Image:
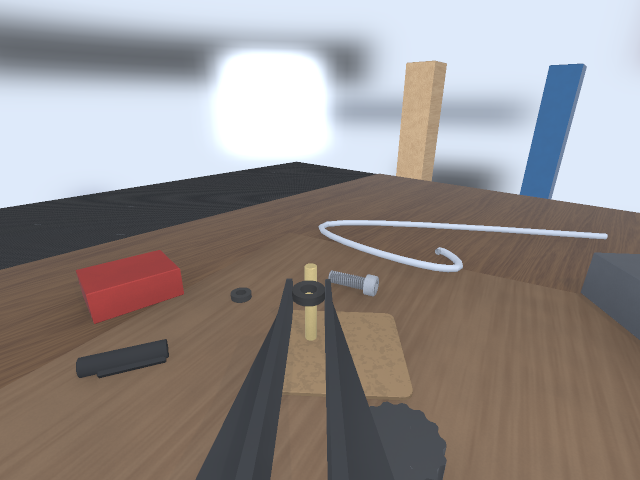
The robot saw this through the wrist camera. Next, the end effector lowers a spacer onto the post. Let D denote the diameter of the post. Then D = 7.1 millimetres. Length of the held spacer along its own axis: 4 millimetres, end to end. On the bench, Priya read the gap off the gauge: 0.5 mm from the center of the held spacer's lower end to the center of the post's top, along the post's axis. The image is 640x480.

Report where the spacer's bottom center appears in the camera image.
(308, 297)

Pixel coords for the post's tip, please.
(310, 265)

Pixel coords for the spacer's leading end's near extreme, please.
(308, 307)

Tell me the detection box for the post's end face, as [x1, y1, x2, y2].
[305, 263, 316, 268]

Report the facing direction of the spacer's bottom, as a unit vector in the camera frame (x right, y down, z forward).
[0.00, 0.91, 0.42]

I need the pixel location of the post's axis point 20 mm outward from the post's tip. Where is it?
(310, 232)

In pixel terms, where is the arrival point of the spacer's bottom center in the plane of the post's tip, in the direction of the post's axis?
(308, 298)

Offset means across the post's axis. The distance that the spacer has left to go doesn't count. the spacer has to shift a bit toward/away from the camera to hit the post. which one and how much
away, 34.0 mm
